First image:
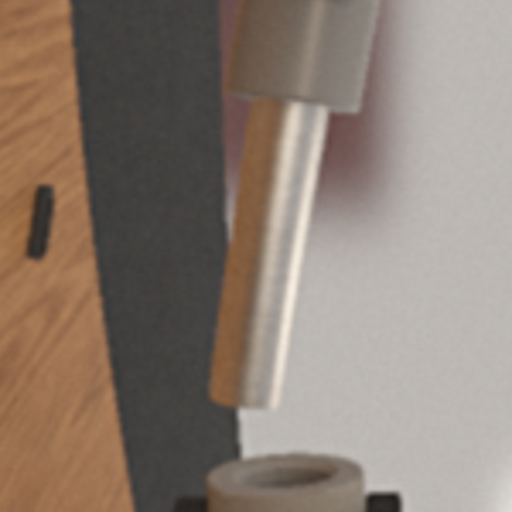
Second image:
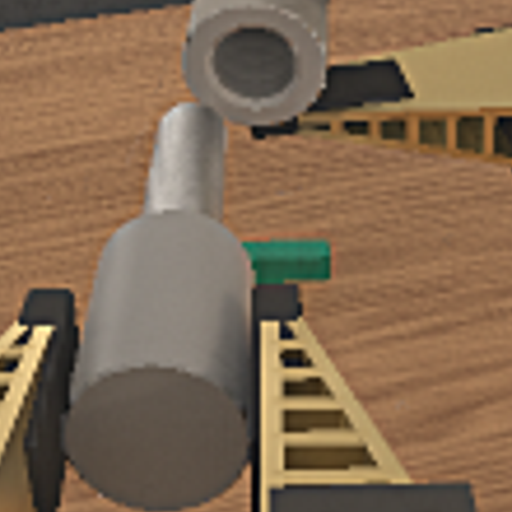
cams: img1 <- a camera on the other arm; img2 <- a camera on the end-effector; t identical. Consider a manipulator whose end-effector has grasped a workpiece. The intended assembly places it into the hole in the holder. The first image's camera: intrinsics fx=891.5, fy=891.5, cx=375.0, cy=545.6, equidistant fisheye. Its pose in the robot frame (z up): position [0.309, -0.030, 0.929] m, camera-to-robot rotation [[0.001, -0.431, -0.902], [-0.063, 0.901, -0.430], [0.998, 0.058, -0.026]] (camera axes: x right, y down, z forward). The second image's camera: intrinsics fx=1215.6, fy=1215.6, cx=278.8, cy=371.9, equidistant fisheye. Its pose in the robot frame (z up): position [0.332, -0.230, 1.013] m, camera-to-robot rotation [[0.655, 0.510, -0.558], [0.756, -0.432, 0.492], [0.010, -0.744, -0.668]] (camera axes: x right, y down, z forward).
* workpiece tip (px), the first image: (244, 398)
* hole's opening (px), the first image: (285, 472)
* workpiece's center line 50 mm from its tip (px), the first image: (289, 112)
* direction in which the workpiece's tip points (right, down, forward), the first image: [-0.18, 0.89, 0.41]
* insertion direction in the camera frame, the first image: [0.02, 0.94, 0.35]
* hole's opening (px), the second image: (253, 67)
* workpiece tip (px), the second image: (192, 135)
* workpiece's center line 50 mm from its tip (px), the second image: (175, 272)
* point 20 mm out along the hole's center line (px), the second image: (245, 128)
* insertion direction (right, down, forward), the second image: [0.05, -0.71, 0.70]
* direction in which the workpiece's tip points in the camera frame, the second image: [-0.01, -0.56, 0.83]
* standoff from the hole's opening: 11 mm
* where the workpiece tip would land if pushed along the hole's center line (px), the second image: (198, 103)
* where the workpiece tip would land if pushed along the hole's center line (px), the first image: (248, 457)
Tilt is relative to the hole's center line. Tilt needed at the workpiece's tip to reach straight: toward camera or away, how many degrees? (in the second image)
Toward, 12°
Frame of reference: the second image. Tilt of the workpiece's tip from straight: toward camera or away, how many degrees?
Away, 12°
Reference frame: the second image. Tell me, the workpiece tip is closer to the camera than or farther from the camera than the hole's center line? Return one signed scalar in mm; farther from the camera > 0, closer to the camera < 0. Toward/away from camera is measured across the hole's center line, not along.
+10
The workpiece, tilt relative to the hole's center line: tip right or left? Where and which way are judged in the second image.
left
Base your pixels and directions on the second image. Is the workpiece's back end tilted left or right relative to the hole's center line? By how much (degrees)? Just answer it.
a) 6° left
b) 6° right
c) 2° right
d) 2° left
c
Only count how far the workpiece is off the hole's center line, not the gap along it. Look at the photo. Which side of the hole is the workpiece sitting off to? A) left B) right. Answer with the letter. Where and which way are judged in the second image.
A
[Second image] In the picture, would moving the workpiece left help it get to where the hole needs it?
No
